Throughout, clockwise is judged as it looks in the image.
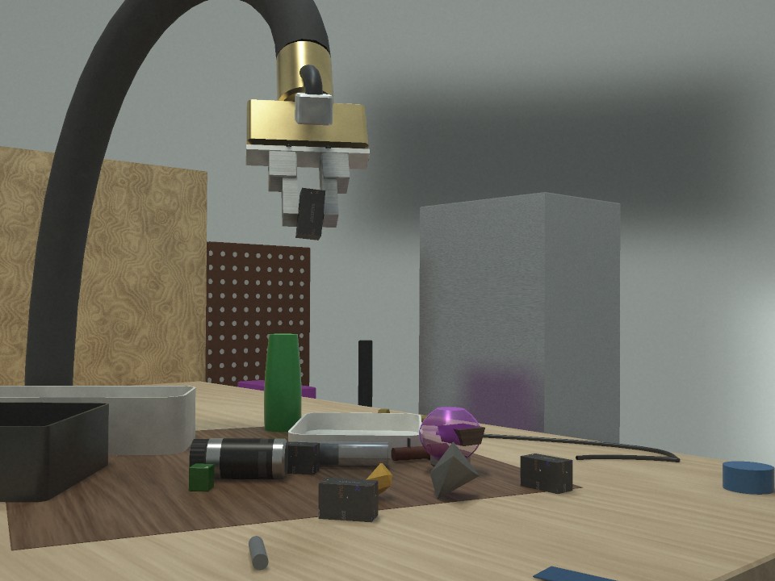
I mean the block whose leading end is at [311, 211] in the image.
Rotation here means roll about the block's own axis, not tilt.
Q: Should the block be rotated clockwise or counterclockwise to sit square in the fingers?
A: counterclockwise
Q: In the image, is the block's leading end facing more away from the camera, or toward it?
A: toward
